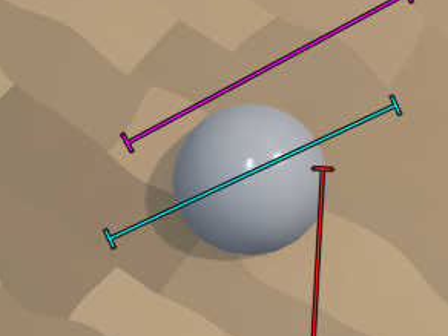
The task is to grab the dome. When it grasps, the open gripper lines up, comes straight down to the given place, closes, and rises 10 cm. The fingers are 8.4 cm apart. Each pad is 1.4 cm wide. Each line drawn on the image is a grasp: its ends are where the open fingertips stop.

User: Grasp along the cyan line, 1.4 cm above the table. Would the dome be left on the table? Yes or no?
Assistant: Yes
